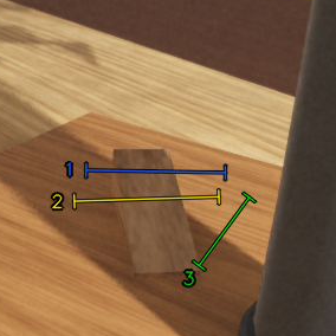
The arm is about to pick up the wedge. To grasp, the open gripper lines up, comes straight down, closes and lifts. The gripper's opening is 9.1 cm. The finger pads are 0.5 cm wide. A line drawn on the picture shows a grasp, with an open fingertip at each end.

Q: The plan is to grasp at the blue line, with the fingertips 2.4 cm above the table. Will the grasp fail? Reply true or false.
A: false
